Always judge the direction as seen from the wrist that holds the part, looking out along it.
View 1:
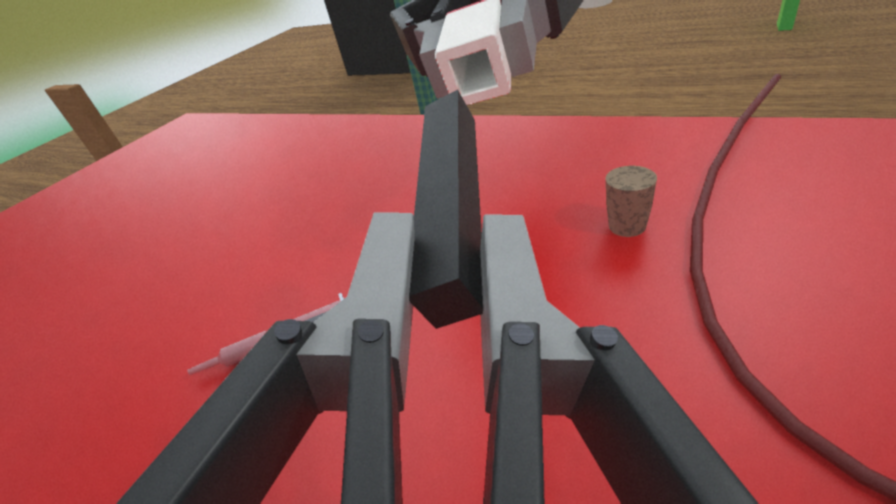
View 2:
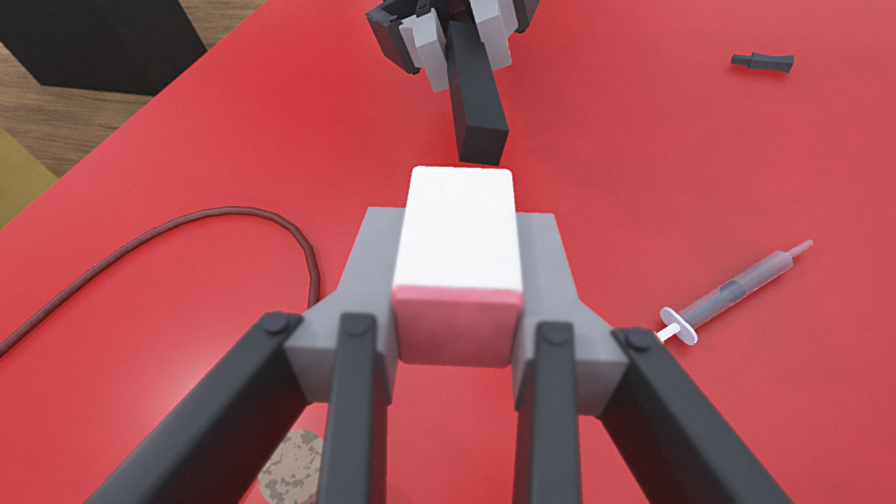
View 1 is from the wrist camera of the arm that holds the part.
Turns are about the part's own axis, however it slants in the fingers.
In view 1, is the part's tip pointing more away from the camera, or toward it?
away
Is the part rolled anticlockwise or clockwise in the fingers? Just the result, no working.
anticlockwise
